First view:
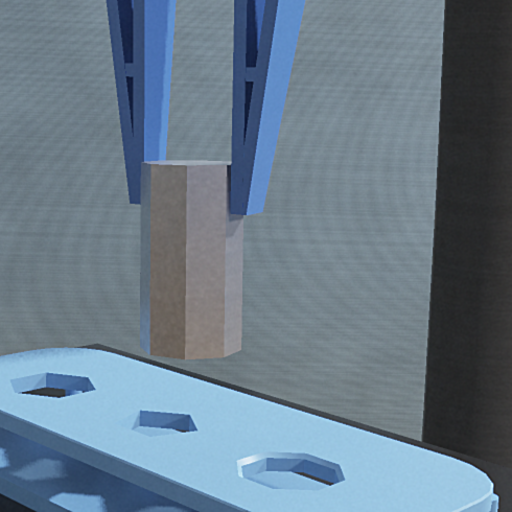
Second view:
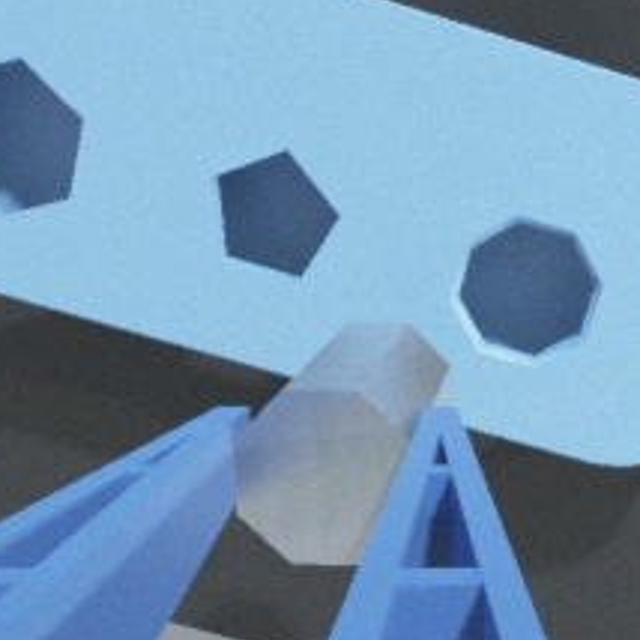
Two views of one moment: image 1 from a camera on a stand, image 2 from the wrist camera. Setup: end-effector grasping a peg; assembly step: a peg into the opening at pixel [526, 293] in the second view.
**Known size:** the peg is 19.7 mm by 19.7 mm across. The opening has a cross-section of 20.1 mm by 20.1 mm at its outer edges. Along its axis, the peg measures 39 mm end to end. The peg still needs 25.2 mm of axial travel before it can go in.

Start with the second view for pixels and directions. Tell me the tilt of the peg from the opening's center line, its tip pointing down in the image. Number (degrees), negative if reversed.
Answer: 0

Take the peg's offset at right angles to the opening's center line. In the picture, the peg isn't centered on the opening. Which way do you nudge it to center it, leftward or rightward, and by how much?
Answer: Rightward, 20 mm

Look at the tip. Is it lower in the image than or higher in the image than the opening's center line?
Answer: lower

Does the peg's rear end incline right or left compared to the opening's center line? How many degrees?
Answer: left, 2°

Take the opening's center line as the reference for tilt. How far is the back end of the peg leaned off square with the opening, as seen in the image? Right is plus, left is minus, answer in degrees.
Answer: -2°
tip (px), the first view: [190, 348]
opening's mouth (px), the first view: [290, 470]
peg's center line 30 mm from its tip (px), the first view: [191, 204]
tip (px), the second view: [380, 392]
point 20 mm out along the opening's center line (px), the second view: [525, 318]
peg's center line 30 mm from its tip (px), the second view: [339, 456]
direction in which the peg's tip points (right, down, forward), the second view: [0.04, -0.30, 0.95]
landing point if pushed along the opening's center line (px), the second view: [399, 352]
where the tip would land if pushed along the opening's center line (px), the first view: [185, 464]

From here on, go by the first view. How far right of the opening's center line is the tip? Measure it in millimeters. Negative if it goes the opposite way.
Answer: -22

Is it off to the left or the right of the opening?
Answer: left
